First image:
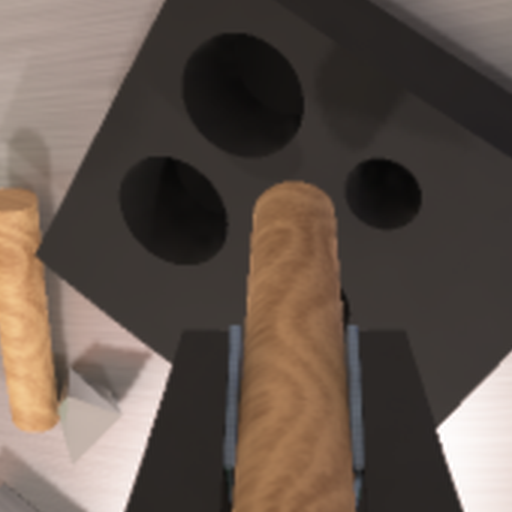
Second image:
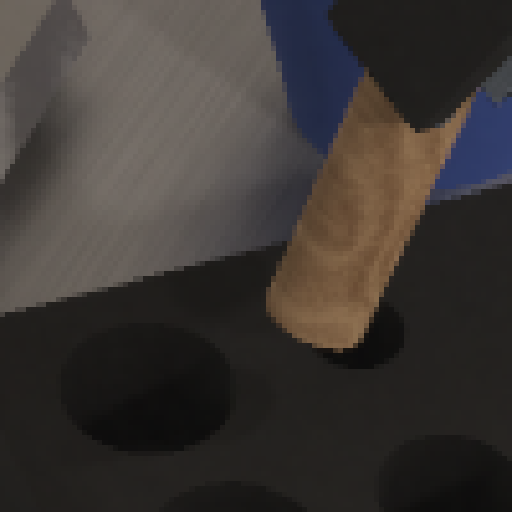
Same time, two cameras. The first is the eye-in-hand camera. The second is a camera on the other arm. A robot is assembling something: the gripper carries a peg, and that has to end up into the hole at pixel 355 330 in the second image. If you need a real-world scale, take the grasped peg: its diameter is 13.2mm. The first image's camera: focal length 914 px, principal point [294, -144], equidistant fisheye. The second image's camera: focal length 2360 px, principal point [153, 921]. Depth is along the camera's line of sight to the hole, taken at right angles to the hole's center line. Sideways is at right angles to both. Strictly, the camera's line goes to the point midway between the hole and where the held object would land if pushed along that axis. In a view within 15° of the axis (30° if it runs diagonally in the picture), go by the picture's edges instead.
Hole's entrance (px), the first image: [382, 194]
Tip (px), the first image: [294, 215]
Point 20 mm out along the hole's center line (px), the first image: [346, 248]
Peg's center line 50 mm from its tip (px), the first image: [294, 437]
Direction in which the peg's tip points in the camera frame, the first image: [0.00, -0.19, 0.98]
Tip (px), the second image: [313, 317]
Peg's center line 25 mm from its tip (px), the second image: [391, 145]
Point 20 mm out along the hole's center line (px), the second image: [372, 215]
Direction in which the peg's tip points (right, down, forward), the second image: [-0.33, 0.66, 0.68]
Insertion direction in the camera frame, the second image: [-0.03, 0.52, 0.86]
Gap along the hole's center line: 0.0115 m
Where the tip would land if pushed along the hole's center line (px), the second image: [305, 381]
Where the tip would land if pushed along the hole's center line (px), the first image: [317, 187]
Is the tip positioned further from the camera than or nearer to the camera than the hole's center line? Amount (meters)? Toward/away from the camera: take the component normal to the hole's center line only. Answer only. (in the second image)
Nearer, 0.0102 m
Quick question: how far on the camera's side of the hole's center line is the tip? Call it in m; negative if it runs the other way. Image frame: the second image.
+0.0102
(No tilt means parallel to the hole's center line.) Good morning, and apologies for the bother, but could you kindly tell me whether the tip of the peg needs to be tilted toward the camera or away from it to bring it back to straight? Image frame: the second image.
Away
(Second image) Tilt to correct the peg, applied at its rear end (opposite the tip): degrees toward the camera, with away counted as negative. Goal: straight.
15.1°
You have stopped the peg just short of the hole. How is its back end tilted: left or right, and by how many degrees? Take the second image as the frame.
Right, 15.8°
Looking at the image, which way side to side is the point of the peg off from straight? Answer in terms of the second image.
Left
